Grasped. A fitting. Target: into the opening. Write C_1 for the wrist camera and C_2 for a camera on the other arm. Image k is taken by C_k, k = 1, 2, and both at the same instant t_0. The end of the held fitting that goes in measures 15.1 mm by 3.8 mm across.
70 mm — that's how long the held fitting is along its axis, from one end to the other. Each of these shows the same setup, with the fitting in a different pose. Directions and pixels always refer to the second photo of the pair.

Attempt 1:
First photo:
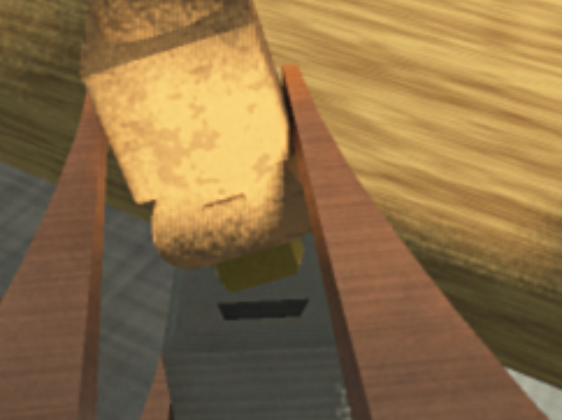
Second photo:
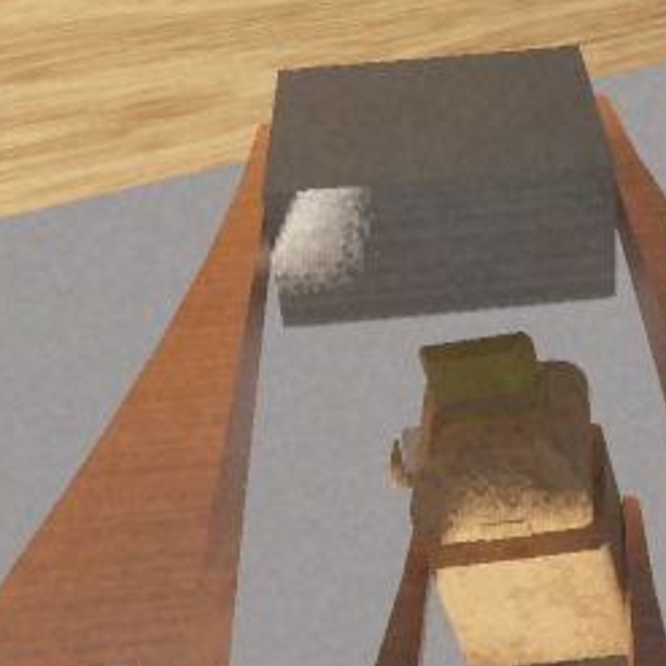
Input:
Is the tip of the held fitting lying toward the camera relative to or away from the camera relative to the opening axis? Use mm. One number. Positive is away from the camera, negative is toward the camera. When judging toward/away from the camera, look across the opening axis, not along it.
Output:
-1.6
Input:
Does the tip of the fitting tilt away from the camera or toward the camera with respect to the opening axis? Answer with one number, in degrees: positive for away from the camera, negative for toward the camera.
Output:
0
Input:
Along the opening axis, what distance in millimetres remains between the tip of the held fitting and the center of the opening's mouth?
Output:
8.3 mm

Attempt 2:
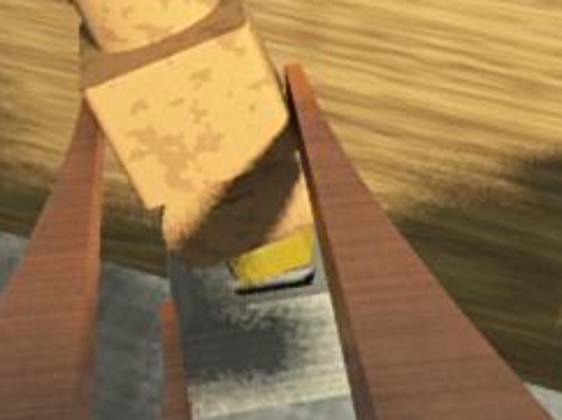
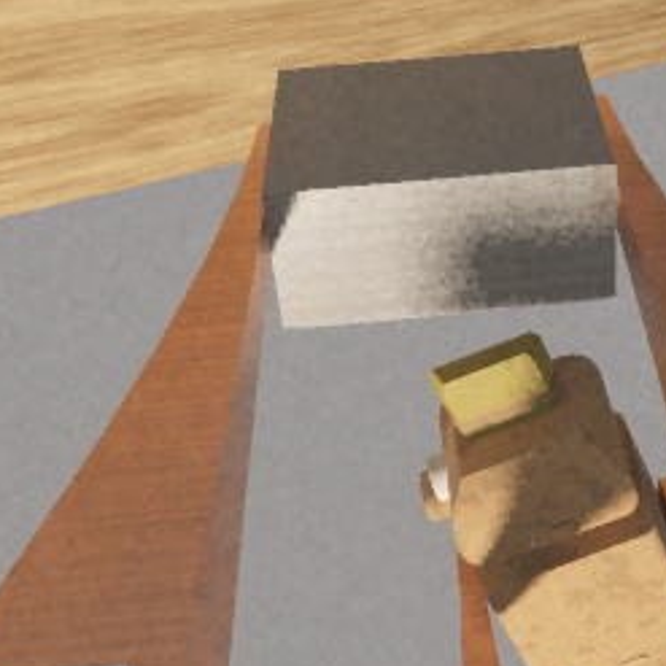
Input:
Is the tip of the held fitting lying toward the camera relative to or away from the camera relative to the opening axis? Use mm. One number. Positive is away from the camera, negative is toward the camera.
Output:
-4.9
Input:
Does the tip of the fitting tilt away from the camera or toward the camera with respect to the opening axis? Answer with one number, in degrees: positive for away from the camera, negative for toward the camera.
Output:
-1
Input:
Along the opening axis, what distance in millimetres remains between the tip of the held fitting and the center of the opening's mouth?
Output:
7.3 mm

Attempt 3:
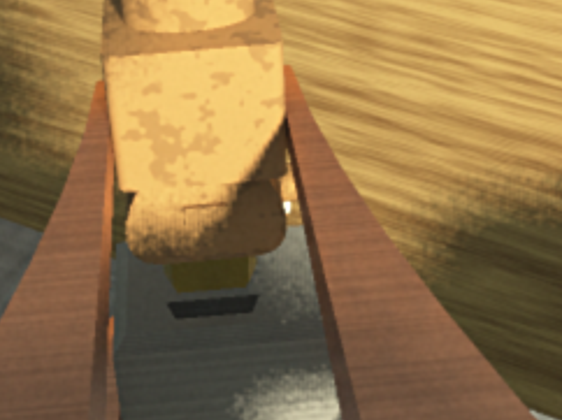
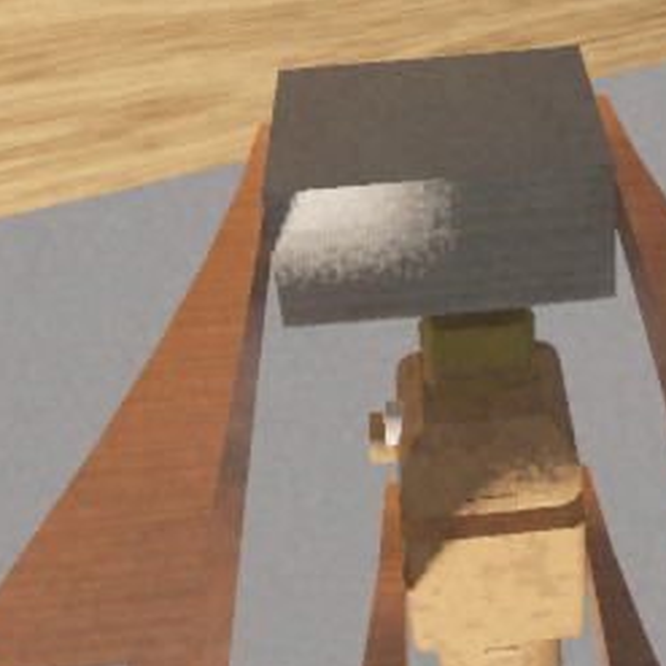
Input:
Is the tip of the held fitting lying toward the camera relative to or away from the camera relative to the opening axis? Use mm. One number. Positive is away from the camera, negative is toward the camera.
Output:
0.0
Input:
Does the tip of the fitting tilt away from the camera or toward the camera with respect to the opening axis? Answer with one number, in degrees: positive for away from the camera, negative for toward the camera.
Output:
0
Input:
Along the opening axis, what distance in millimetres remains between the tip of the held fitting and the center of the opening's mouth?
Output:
5.0 mm

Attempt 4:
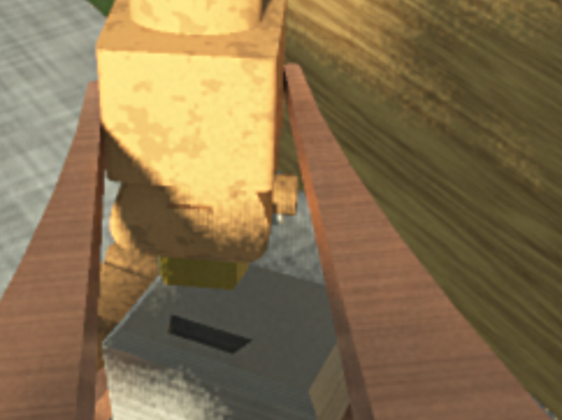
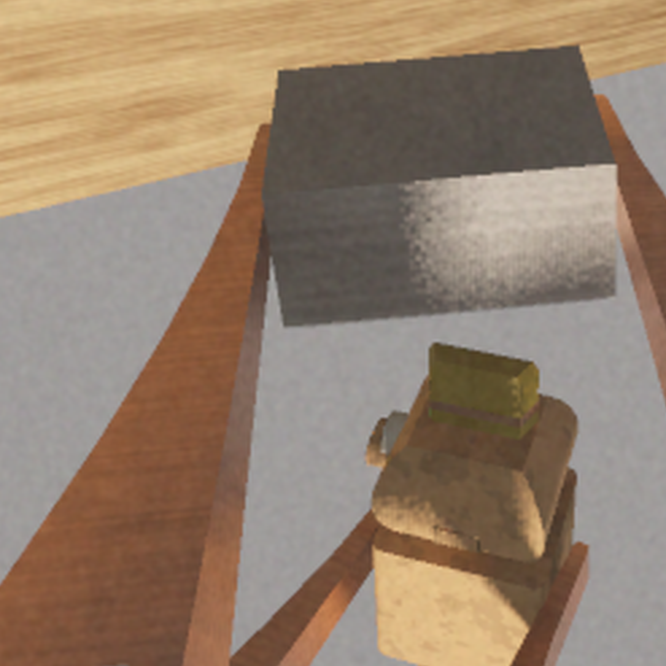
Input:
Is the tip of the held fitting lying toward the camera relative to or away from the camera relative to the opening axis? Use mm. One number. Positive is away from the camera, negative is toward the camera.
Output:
0.0
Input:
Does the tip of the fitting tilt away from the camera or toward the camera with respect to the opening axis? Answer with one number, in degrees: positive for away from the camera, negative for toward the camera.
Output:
0
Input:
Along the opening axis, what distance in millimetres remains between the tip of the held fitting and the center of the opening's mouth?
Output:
11.8 mm
